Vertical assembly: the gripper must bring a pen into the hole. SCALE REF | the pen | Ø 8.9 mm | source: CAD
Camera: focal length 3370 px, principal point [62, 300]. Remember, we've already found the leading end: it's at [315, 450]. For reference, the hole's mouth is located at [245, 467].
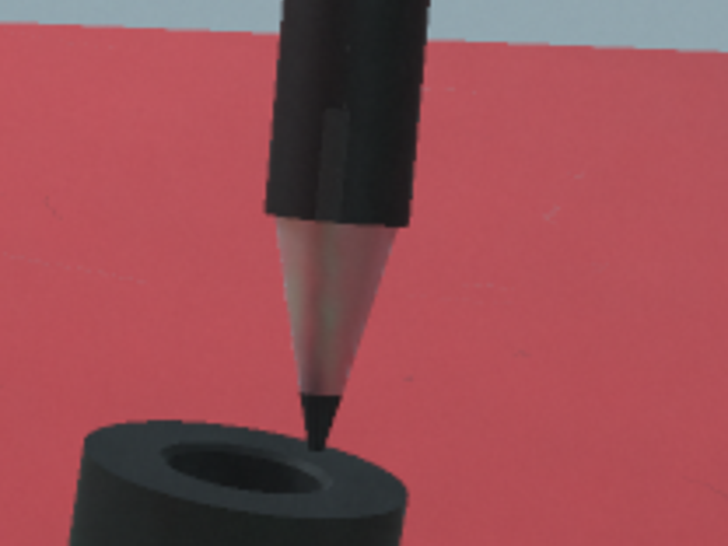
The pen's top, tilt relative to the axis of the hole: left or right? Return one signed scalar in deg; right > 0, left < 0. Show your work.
Leading end at [315, 450]
20 mm back along its center line: [344, 127]
If it were straight, that would be at [369, 133]
The difference has a component of 24.7 px left
At about 16.51 px/mm, that's 24.7 / 16.51 = 1.5 mm
Its top leans asin(1.5 / 20) = 4° that way, so its leading end points right
Answer: -4
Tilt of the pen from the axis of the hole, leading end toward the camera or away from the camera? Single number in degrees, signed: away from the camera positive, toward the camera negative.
-7
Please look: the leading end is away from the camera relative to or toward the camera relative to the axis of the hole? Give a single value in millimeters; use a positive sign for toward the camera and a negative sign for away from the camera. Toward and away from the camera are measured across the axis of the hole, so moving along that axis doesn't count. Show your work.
Leading end at [315, 450], hole at [245, 467]
Gap along the axis ≈ 1.2 mm
Pushed straight in, it lands at [312, 469]
Its miss has a component of 9.1 px away from the camera
Scale that way ≈ 4.08 px/mm
Offset = 9.1 / 4.08 = 2.2 mm
Answer: -2.2
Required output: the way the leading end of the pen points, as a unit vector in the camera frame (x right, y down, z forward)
[-0.08, 0.99, 0.08]
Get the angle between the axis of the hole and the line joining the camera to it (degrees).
75°
